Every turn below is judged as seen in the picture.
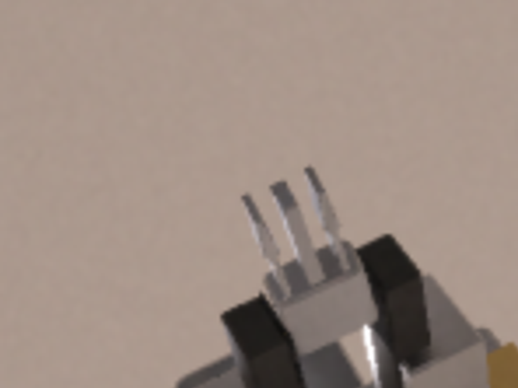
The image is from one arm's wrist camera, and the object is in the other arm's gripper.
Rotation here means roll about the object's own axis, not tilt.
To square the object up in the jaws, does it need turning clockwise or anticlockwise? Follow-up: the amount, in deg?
6 degrees anticlockwise
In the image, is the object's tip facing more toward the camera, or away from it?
toward
